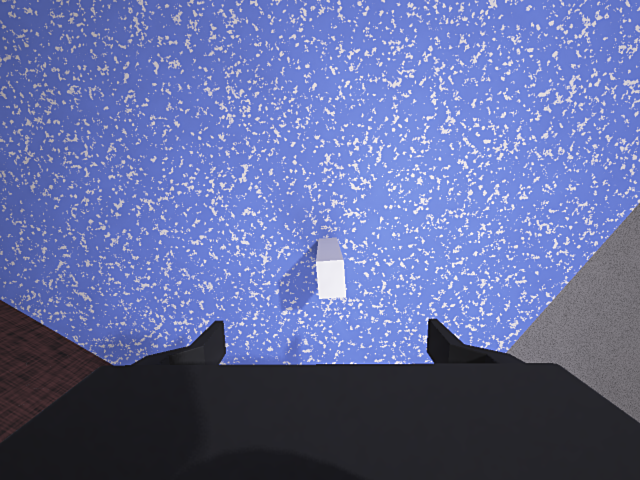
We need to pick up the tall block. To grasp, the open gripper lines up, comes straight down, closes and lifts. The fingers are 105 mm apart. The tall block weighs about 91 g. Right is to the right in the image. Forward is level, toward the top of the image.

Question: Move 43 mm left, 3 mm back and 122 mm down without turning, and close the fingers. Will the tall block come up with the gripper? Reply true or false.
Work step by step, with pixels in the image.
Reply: Open fingertips: (227, 273) and (334, 272)
Their height above the table: 96 mm
Way in: a finger hits the tall block at (335, 290).
Answer: false

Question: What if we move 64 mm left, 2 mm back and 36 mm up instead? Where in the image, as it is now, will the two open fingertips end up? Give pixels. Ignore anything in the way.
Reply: (29, 390) and (296, 389)

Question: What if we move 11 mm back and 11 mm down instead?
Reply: (233, 344) and (418, 343)

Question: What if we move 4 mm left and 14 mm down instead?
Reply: (227, 324) and (411, 322)

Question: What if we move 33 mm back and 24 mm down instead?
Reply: (241, 365) and (409, 364)

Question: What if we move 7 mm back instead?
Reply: (225, 349) and (426, 348)

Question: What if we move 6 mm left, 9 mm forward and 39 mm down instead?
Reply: (237, 293) and (396, 291)

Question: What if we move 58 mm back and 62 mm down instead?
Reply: (258, 363) and (391, 362)

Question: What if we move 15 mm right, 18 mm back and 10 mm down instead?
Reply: (259, 357) and (445, 356)
